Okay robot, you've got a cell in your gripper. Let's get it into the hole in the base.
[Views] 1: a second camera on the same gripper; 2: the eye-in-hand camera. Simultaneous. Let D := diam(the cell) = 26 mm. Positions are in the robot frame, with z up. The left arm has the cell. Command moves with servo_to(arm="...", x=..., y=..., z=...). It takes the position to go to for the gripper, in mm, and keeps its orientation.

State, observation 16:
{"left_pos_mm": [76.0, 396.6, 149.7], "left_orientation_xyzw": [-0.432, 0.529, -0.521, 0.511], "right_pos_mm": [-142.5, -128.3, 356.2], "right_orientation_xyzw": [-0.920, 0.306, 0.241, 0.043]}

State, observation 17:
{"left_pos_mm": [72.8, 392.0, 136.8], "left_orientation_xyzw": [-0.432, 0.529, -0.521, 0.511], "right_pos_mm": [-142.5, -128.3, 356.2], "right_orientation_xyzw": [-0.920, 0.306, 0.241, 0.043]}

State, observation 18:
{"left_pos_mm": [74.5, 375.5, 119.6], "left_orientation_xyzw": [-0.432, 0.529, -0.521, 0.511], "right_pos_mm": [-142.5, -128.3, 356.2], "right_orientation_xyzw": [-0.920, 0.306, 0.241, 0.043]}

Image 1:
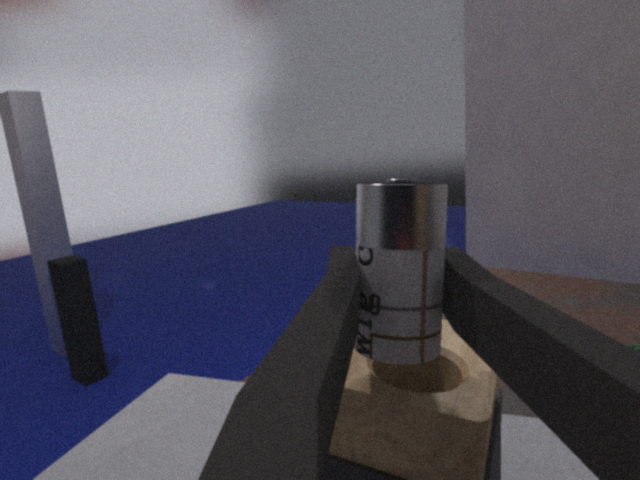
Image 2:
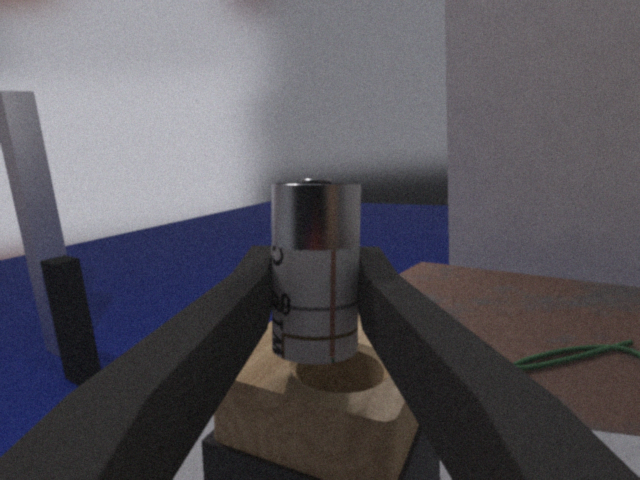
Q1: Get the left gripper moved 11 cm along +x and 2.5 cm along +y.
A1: servo_to(arm="left", x=184.5, y=400.5, z=119.6)
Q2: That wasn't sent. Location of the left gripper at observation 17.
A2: [72.8, 392.0, 136.8]
